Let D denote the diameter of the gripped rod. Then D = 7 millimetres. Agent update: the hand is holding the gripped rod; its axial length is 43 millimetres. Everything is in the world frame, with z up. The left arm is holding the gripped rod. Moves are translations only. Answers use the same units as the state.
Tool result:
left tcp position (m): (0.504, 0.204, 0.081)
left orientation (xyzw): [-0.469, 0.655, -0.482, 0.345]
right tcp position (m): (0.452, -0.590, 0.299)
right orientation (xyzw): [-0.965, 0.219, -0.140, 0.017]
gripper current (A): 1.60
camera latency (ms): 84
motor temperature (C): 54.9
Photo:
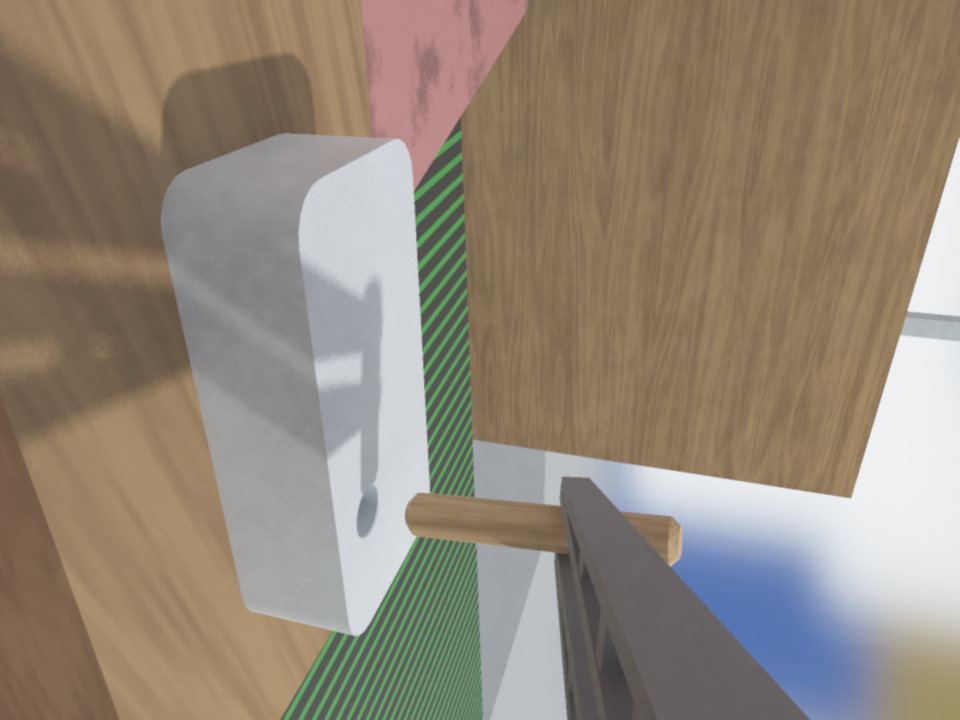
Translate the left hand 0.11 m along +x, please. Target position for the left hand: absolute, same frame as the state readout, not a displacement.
(0.614, 0.204, 0.081)

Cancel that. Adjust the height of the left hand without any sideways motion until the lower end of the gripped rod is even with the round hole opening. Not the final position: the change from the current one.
(0.000, 0.000, -0.008)
